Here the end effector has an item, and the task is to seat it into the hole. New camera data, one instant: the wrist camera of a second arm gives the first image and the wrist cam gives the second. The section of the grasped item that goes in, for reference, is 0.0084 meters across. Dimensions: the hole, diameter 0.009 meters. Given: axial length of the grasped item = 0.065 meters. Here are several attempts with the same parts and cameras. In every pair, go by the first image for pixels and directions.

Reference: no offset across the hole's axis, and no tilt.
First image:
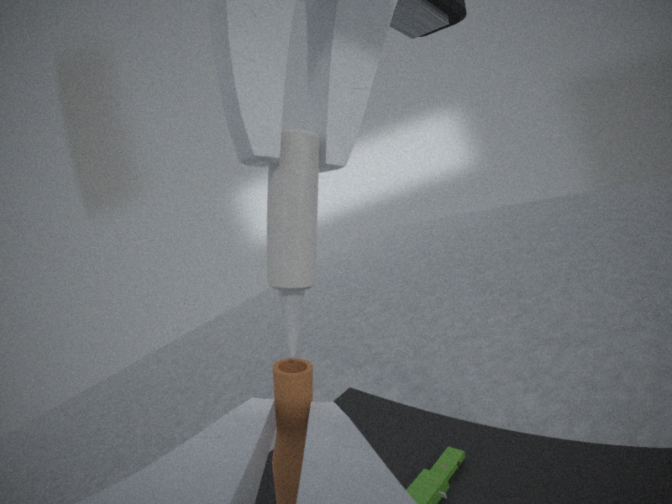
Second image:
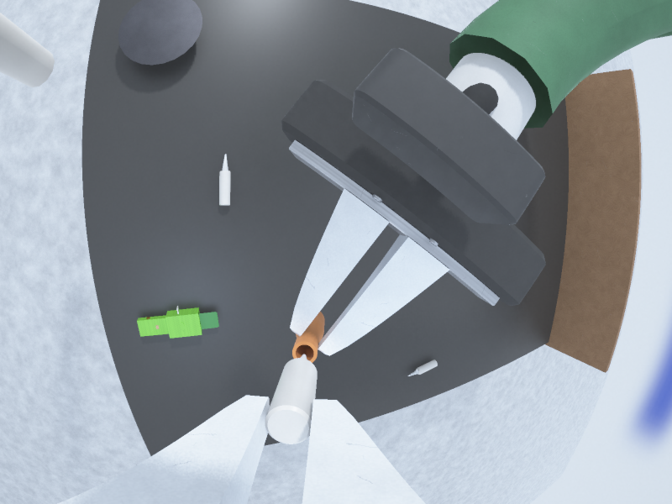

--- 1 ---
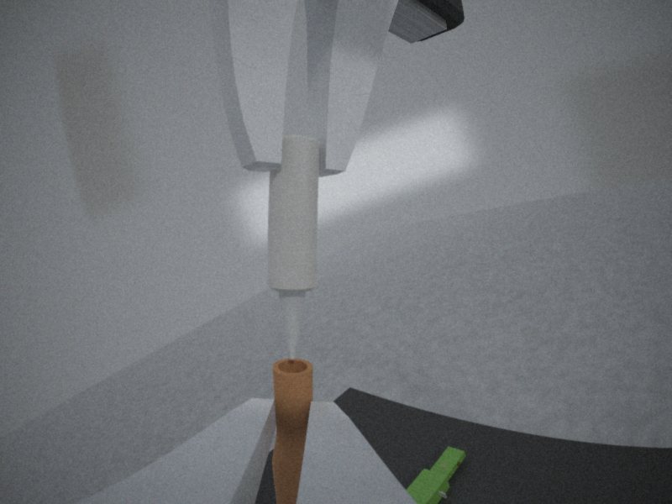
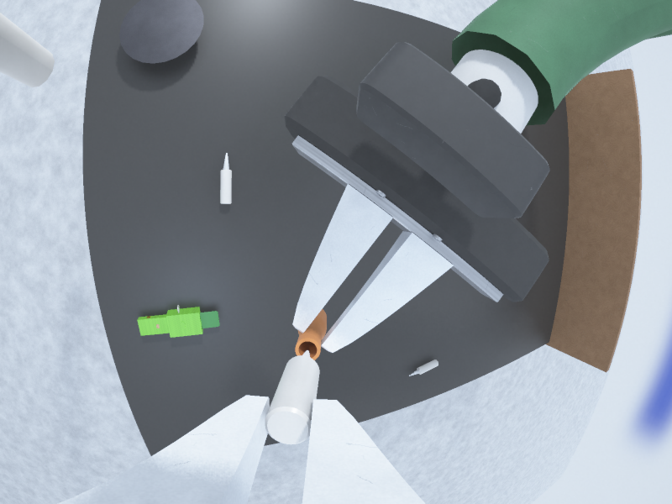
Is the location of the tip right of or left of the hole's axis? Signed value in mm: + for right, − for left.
0.0

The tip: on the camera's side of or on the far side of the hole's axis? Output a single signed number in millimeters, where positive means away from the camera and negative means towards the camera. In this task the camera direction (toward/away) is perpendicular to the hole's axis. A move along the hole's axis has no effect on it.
0.0

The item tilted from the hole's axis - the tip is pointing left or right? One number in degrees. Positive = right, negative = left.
0

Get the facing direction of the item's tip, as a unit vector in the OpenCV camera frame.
[-0.02, 1.00, 0.06]

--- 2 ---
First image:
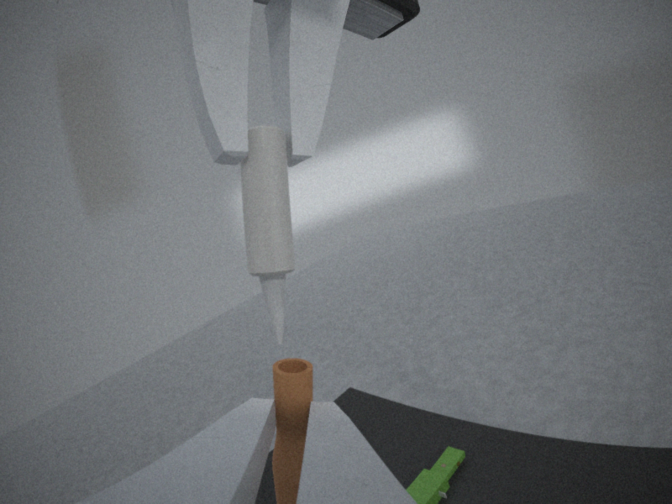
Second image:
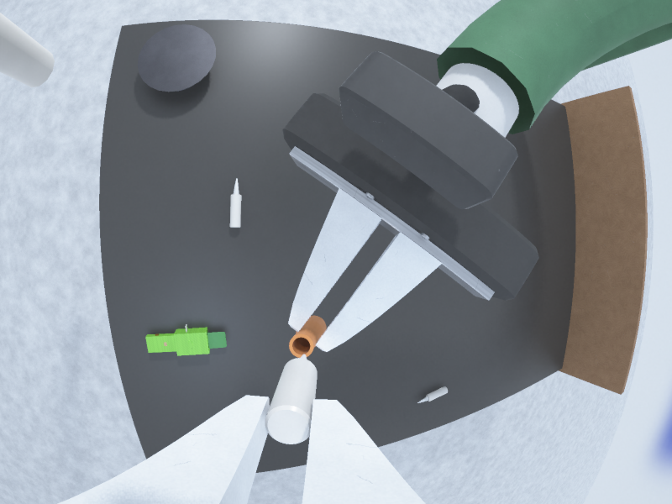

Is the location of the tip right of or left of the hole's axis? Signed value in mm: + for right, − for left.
-3.6

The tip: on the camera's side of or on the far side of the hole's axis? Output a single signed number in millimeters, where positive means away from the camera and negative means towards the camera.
2.0

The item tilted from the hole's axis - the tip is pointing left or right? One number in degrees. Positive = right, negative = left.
6

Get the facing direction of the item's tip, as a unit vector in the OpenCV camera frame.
[0.09, 1.00, 0.03]
